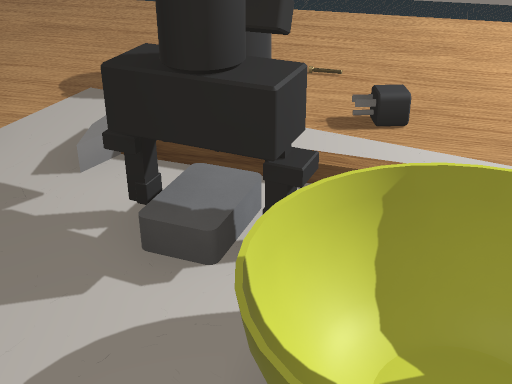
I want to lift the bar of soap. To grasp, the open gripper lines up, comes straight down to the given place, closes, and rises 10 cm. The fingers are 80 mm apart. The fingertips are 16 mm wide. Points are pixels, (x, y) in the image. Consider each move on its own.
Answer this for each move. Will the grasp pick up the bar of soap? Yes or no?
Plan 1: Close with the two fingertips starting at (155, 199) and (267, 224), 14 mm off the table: Yes
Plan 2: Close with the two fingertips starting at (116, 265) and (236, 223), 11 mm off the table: No
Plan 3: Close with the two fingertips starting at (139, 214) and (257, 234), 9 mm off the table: Yes
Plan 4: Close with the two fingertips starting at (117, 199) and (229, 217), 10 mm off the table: No
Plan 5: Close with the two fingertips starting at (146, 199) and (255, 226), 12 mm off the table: Yes
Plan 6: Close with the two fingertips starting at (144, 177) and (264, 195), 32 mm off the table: No
